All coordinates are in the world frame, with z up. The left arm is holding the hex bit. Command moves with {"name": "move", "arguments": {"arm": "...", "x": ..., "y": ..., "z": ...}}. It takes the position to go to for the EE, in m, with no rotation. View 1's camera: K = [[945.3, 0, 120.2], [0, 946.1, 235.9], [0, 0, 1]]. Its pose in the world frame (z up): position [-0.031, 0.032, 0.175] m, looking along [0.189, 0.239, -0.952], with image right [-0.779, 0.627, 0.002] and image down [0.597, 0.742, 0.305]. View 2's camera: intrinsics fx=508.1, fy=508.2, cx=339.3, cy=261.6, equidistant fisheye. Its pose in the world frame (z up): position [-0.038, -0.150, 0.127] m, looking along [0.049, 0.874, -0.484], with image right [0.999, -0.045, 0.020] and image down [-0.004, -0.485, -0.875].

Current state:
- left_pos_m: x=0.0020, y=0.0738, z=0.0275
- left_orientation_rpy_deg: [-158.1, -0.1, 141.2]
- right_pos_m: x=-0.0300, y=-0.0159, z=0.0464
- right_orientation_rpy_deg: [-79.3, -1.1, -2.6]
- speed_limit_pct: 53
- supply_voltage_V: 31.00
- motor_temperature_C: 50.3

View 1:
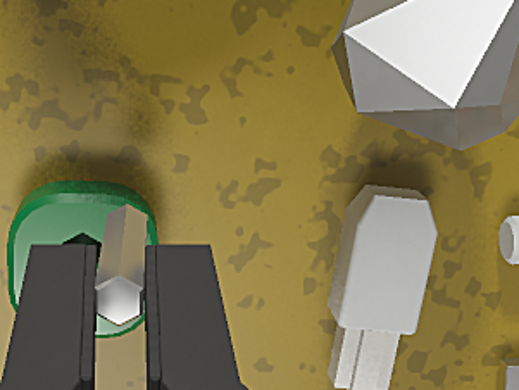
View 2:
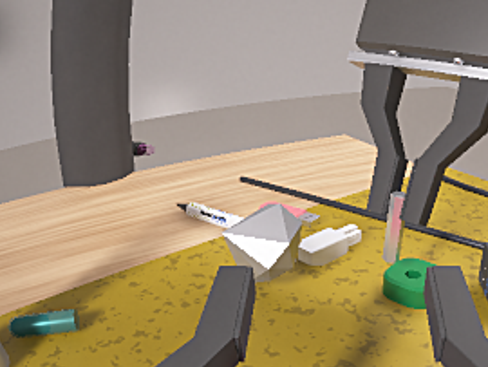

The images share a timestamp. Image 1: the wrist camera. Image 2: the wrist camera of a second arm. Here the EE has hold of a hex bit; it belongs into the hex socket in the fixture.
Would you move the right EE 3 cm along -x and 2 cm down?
{"name": "move", "arguments": {"arm": "right", "x": -0.0600, "y": -0.0159, "z": 0.0264}}
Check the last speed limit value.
53%
